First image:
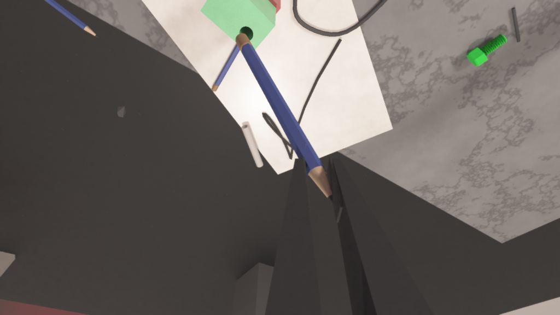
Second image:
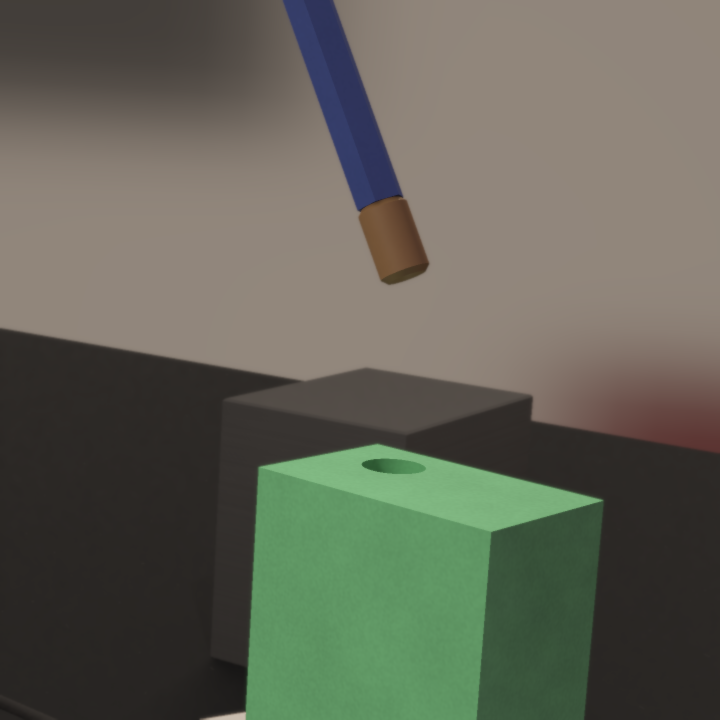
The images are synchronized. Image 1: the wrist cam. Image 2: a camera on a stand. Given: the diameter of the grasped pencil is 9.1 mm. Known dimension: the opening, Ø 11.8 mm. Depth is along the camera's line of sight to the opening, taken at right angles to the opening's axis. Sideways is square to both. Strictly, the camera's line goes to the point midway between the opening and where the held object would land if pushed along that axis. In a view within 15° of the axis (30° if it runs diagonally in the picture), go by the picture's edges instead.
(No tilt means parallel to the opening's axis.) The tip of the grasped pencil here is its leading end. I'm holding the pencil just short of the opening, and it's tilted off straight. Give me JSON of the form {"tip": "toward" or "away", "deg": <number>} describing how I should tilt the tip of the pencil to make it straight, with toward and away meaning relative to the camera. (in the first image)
{"tip": "away", "deg": 4}
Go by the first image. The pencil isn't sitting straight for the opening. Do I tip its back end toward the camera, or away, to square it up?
Toward
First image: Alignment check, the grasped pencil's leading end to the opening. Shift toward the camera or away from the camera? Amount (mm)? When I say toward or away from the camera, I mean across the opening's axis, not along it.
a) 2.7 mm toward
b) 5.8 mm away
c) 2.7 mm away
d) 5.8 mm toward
b
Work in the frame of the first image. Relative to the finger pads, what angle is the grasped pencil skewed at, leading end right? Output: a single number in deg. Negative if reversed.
-22
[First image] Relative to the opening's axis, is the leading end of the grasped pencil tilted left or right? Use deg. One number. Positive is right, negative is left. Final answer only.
-27
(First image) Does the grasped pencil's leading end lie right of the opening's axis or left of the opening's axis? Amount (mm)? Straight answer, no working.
left, 2.4 mm
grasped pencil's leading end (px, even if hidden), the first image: (241, 38)
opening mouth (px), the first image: (246, 33)
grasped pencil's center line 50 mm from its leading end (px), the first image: (265, 81)
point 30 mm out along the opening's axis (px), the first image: (242, 45)
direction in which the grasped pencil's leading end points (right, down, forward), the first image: [-0.38, -0.77, 0.51]
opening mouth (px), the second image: (393, 466)
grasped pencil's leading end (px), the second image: (407, 277)
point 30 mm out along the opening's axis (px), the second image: (404, 303)
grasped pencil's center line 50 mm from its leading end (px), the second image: (312, 14)
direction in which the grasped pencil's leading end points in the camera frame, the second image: [0.33, 0.94, -0.08]
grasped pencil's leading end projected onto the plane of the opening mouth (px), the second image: (393, 474)
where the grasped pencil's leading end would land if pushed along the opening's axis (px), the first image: (246, 25)
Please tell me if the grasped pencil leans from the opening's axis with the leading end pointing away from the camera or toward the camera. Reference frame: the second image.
toward
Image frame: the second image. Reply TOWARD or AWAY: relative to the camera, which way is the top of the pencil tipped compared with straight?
AWAY
